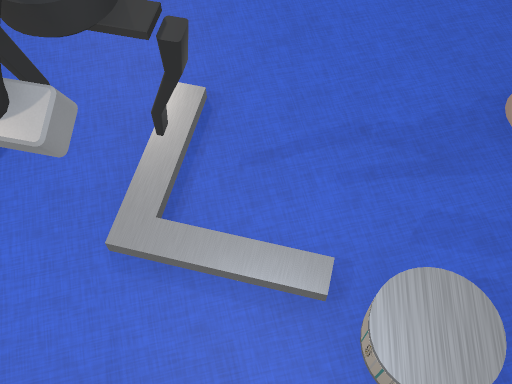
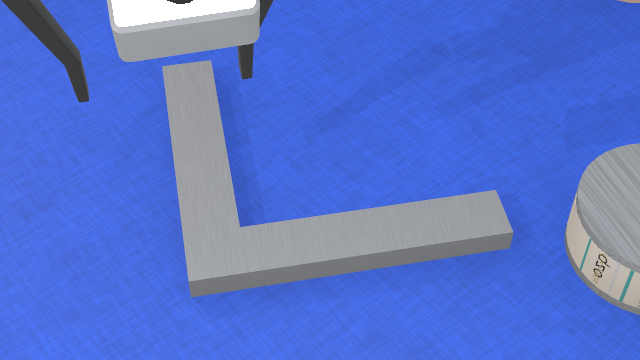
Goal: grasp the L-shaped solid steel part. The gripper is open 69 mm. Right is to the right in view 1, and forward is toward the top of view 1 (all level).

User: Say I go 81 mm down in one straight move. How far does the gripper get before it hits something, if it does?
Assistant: All the way
